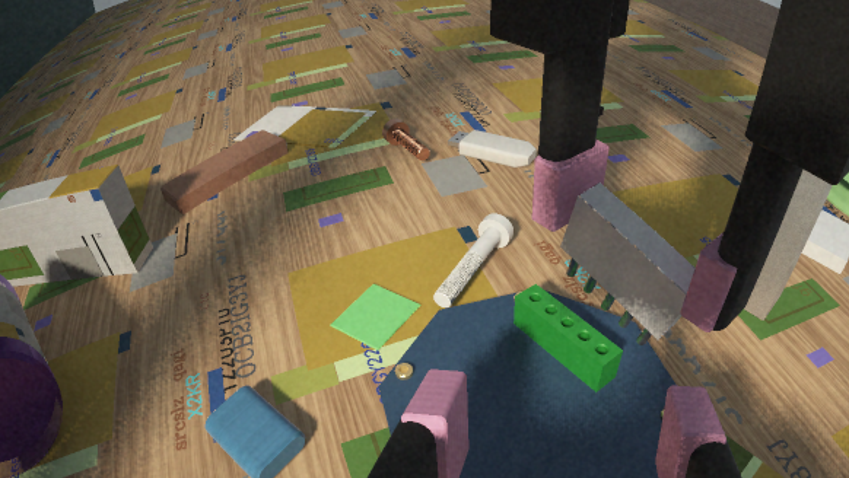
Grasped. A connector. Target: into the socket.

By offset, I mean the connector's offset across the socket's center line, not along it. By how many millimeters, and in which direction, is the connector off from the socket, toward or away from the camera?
2 mm toward the camera
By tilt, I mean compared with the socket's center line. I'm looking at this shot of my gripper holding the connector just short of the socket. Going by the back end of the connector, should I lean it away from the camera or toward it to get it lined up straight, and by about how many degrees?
Away from the camera, 14°
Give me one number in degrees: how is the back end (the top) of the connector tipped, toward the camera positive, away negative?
+14°
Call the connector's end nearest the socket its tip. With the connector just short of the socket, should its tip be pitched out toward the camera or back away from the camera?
Out toward the camera
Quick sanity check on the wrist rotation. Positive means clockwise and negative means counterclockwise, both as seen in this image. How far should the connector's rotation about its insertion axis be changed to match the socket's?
2°
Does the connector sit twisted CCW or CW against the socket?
It sits twisted 2° CCW.
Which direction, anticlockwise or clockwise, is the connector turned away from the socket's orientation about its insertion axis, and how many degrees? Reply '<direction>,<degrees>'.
anticlockwise,2
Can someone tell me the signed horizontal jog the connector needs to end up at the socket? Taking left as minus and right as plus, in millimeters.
-12 mm
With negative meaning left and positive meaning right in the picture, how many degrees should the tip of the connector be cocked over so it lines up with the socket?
9°
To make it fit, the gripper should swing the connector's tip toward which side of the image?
Right
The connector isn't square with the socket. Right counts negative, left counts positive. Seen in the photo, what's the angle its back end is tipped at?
-9°
